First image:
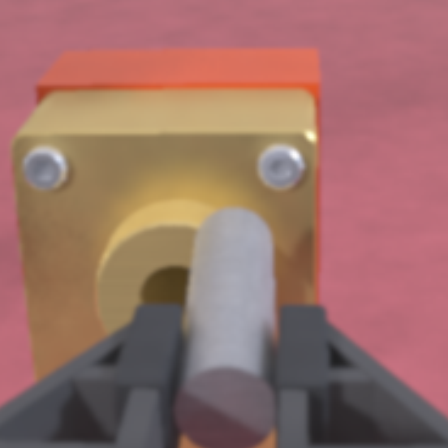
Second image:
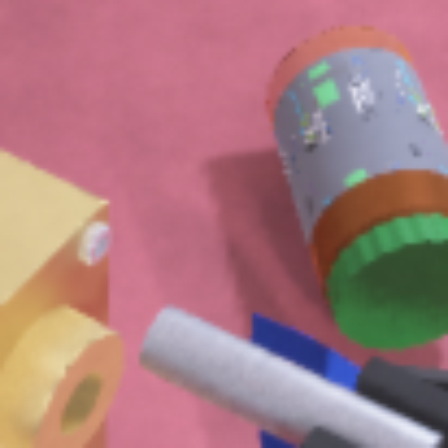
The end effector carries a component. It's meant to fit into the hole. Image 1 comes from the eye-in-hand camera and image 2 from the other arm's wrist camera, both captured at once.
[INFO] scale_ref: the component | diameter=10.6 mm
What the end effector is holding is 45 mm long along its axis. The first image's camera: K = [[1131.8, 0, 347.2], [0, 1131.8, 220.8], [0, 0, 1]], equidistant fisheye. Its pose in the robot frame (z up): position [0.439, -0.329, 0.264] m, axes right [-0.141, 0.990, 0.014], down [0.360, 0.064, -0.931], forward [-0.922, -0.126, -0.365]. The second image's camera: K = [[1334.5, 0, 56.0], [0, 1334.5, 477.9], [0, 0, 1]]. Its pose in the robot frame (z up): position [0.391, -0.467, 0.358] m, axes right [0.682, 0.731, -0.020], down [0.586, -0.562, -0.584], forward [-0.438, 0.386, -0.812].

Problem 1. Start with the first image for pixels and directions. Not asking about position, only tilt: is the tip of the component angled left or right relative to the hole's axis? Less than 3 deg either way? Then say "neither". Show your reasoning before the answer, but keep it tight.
Tip at (233, 243)
30 mm back along its center line: (228, 345)
If it were straight, that would be at (221, 345)
The difference has a component of 7.7 px right
At about 8.8 px/mm, that's 7.7 / 8.8 = 0.9 mm
Its rear end leans asin(0.9 / 30) = 2° that way, so its tip points left
Final answer: neither
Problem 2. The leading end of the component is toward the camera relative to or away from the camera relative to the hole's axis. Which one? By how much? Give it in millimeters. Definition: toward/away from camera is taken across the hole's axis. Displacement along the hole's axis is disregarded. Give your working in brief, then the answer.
The first image: tip at (233, 243), hole at (177, 300)
The second image: tip at (157, 337), hole at (81, 403)
Let g be the gap along the axis, d the offset away from the first image's camera, and s the offset to the right in the first image
s ≈ 6.6 mm
In the first image it looks -9.3 mm out along the axis: 0.44 g + 0.9 d - 0.04 s = -9.3
In the second image it looks 5.3 mm out along the axis: 0.93 g + 0.26 d + 0.26 s = 5.3
Solving: g = 7.7 mm, d = -13.8 mm
Final answer: Toward, 13.8 mm
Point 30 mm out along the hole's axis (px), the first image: (155, 403)
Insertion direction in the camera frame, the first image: [-0.05, -0.37, 0.93]
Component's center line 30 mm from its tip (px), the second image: (332, 423)
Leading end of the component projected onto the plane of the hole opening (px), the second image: (115, 315)
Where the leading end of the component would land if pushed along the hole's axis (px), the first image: (236, 222)
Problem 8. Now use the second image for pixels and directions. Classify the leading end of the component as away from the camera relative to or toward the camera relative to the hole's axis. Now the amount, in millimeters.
Toward, 4.9 mm
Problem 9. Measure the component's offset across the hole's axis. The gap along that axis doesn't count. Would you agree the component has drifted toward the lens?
Yes
